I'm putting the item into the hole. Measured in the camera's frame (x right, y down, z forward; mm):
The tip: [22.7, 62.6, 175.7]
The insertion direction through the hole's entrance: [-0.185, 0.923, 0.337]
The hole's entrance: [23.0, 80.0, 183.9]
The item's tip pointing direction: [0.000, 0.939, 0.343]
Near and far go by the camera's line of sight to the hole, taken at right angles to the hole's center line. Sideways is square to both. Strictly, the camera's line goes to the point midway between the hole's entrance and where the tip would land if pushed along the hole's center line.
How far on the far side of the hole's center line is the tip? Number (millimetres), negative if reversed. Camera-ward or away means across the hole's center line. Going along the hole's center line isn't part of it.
-2.8

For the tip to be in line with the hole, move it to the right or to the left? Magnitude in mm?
Right, 3.2 mm

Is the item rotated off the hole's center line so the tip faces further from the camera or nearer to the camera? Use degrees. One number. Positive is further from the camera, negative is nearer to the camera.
3

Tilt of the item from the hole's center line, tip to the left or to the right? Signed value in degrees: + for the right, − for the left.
10
